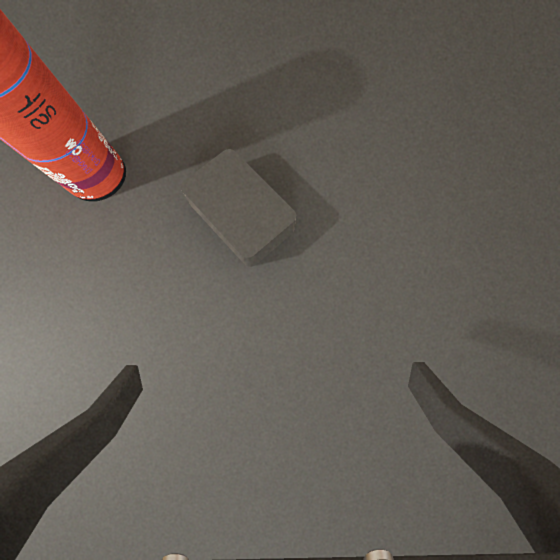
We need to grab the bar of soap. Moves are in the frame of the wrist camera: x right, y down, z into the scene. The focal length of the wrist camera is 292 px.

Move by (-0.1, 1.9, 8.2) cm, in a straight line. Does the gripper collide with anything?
No

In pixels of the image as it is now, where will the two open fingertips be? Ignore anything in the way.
(197, 366) and (354, 364)

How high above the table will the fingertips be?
3.3 cm

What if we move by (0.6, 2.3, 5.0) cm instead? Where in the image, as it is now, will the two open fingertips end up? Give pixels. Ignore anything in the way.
(194, 389) and (381, 387)

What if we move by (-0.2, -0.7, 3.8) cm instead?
(171, 340) and (373, 338)
